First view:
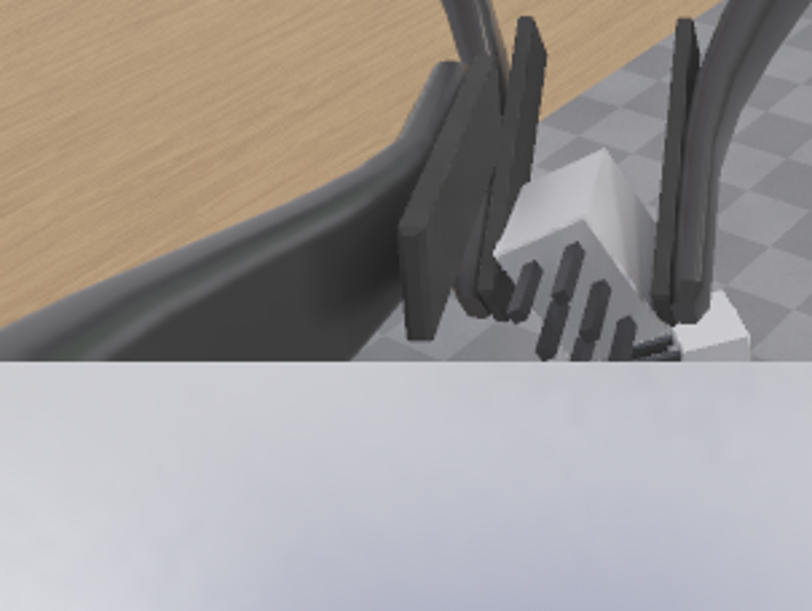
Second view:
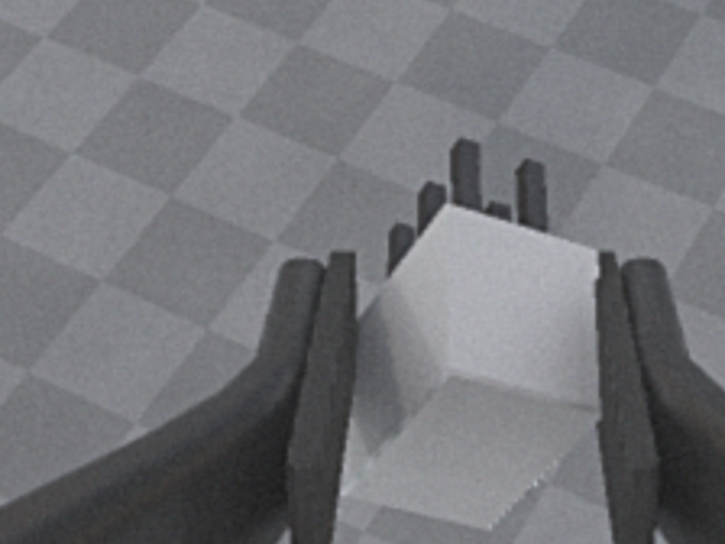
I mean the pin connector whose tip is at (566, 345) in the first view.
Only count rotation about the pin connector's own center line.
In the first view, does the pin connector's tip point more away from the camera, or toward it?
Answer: toward

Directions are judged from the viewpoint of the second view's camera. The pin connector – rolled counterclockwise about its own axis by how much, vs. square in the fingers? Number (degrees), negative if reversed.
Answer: -27
